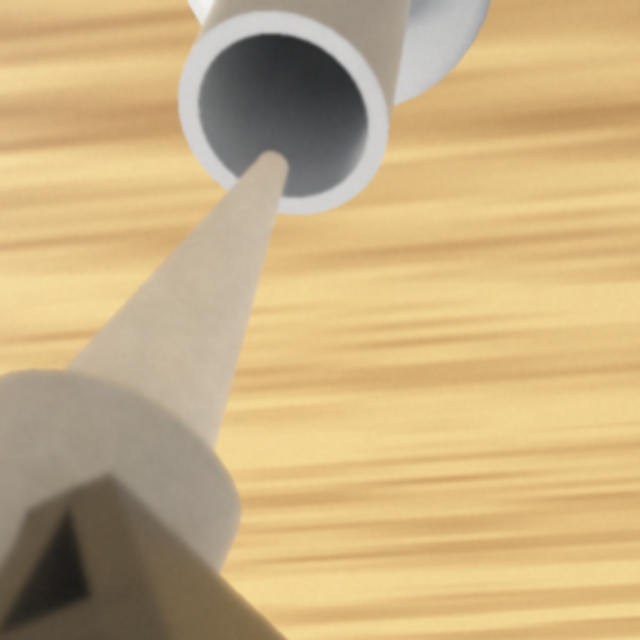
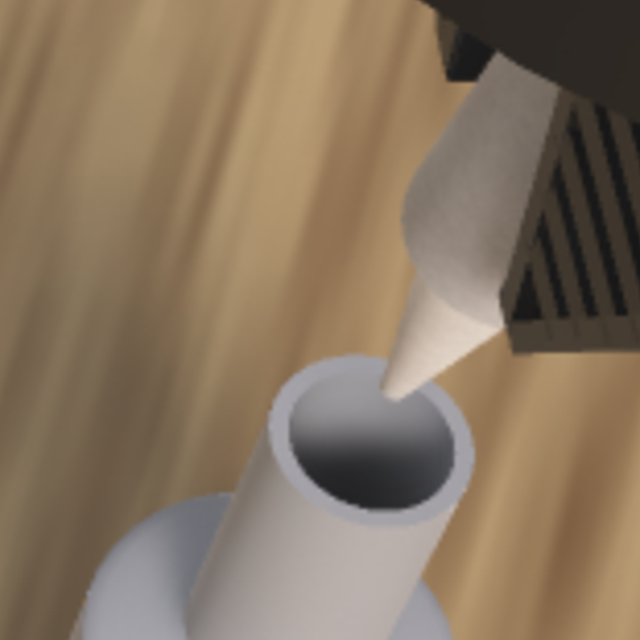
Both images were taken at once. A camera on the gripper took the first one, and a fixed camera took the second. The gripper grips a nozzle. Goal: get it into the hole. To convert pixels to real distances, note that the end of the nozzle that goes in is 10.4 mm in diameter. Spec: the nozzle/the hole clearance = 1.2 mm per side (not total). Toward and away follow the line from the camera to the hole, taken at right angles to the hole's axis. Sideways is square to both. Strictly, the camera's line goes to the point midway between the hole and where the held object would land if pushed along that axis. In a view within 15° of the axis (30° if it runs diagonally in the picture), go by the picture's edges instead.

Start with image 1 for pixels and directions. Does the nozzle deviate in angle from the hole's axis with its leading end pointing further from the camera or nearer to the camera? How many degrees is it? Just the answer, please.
Nearer, 8 degrees
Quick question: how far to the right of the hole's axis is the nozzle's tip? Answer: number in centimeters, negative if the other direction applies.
0.02
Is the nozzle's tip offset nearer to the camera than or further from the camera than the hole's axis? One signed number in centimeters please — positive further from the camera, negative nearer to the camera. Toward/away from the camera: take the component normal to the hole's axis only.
-0.03
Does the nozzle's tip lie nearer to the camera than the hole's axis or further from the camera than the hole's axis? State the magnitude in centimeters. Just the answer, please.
Nearer, 0.03 cm
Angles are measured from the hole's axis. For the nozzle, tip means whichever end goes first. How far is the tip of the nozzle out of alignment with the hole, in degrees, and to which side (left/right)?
7 degrees, right
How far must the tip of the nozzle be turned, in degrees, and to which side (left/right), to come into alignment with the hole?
7 degrees, left
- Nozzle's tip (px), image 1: (273, 164)
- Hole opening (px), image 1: (283, 119)
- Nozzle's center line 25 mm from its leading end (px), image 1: (142, 406)
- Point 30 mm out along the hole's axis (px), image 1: (209, 363)
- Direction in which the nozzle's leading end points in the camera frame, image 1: [0.19, -0.77, 0.60]
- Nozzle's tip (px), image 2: (394, 387)
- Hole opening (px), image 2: (371, 440)
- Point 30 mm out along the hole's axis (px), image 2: (475, 225)
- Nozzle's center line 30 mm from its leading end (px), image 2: (509, 233)
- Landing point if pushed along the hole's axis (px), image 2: (370, 436)
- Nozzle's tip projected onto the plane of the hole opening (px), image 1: (288, 117)
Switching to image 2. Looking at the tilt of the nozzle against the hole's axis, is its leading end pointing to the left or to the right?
Left
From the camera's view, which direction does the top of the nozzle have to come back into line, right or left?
Left
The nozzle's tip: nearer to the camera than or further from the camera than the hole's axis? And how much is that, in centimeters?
Further, 0.03 cm
